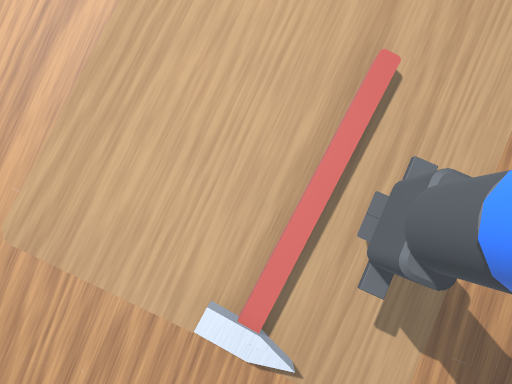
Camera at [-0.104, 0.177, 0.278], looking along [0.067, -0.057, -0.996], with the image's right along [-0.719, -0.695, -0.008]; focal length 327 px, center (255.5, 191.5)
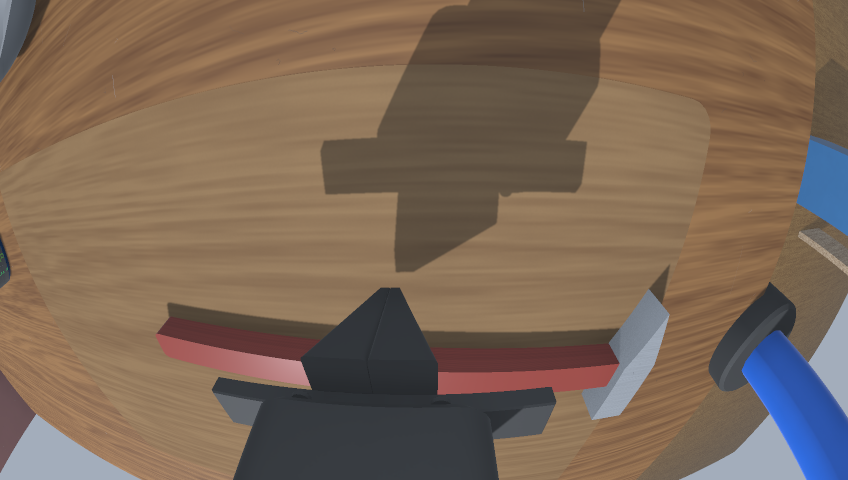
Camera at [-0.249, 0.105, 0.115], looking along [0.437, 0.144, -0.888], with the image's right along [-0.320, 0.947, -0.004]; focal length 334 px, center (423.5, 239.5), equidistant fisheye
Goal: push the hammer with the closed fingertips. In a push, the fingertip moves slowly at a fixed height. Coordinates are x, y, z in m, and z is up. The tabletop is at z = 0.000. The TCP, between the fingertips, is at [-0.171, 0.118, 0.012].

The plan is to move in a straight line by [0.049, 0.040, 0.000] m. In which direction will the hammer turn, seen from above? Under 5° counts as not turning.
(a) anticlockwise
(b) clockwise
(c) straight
a

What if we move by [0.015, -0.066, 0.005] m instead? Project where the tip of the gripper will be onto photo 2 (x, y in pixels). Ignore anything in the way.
[228, 283]

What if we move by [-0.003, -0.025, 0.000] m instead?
[330, 273]

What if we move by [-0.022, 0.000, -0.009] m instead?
[409, 239]

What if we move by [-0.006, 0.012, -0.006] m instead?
[424, 285]

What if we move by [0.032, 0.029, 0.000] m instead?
[434, 366]
